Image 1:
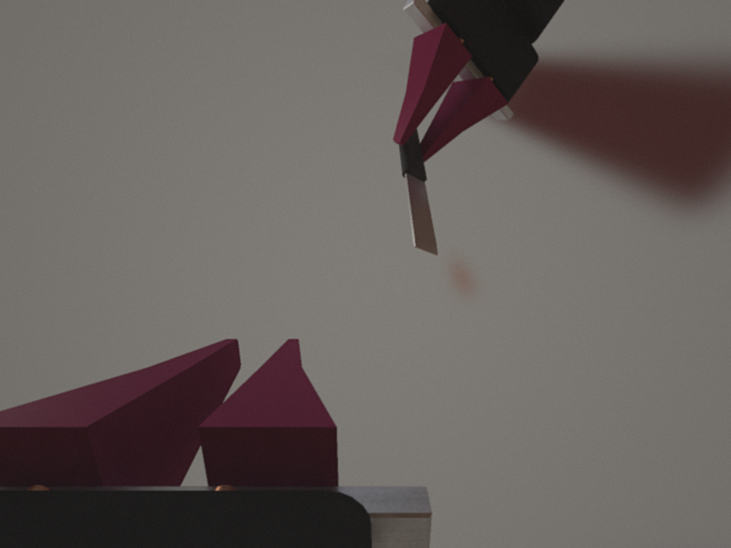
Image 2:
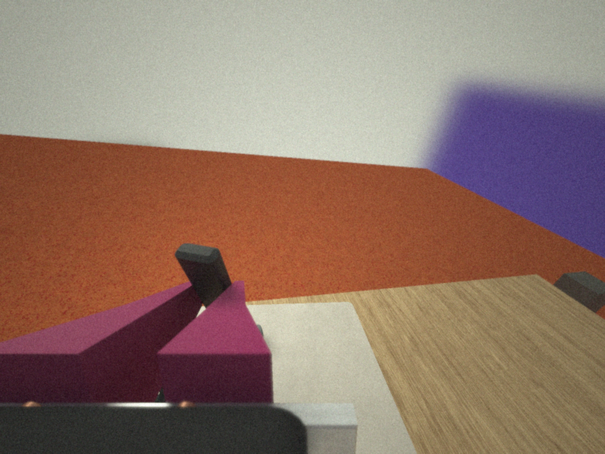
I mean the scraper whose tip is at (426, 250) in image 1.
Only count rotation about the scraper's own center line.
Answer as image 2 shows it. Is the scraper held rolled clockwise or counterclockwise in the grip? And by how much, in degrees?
12° clockwise
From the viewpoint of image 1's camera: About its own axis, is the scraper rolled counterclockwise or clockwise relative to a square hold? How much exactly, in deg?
12° counterclockwise
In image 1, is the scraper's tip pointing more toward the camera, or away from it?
Toward
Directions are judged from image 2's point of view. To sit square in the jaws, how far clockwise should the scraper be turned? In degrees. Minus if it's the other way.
-12
